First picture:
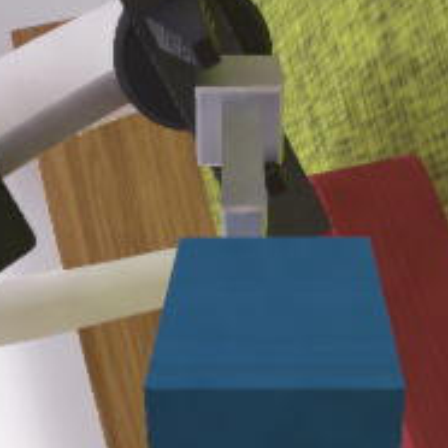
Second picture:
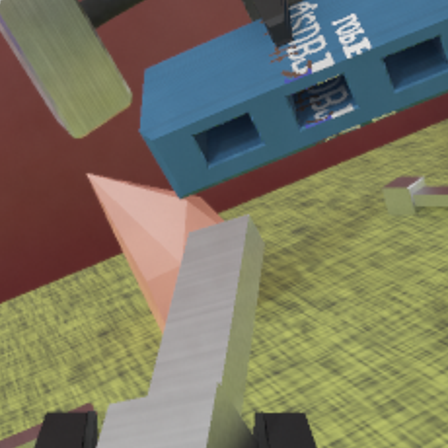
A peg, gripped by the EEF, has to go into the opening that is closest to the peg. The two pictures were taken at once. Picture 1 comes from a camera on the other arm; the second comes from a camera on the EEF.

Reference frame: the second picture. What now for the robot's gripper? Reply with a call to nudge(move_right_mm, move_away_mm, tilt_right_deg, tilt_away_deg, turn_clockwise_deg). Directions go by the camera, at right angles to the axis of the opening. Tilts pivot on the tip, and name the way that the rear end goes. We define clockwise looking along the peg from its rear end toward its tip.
nudge(2.2, 4.0, 9, -1, 1)
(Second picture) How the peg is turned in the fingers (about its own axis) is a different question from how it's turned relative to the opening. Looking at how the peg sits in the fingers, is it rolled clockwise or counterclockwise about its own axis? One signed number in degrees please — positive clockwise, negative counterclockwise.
-27
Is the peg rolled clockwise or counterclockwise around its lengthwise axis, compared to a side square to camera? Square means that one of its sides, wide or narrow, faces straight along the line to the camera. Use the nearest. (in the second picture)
Counterclockwise
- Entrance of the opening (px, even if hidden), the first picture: (269, 370)
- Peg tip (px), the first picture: (244, 242)
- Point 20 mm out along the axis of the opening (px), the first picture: (269, 307)
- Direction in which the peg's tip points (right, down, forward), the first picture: [0.04, 0.58, -0.82]
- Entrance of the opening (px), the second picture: (228, 140)
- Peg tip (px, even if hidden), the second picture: (227, 235)
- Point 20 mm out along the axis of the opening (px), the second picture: (232, 183)
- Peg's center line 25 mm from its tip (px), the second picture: (210, 321)
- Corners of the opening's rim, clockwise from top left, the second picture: (193, 137), (248, 114), (263, 144), (209, 166)
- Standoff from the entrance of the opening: 45.0 mm
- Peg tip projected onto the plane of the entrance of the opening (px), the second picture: (218, 127)
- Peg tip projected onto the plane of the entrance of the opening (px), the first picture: (234, 365)
